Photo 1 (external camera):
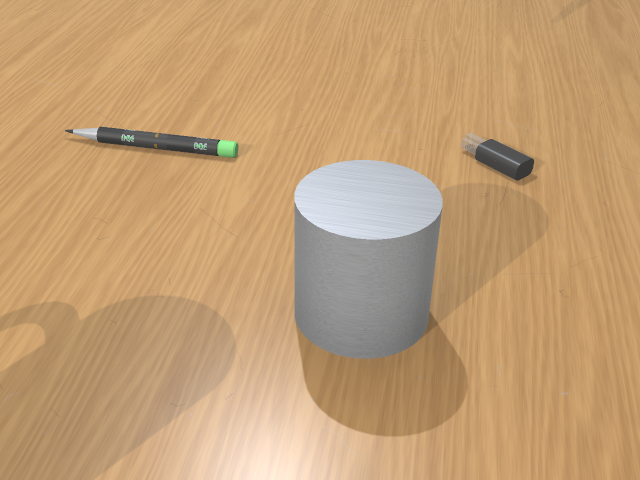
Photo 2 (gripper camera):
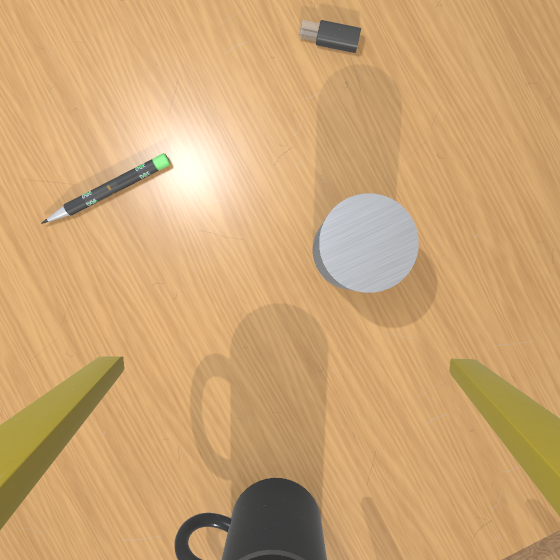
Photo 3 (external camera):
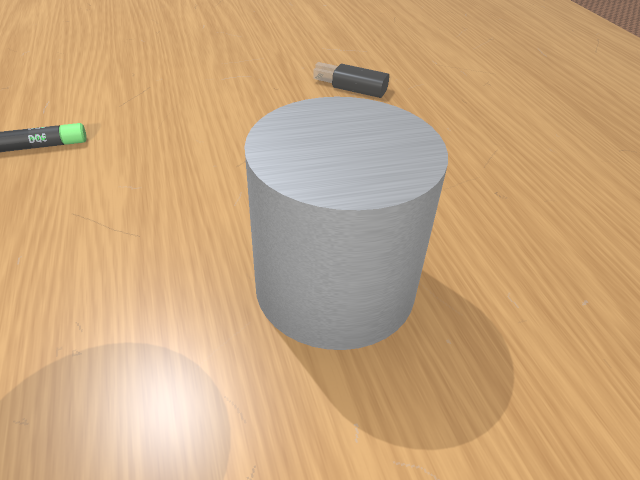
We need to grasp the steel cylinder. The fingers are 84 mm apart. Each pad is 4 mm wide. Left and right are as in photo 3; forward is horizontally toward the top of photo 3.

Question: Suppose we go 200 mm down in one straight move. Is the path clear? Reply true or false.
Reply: true
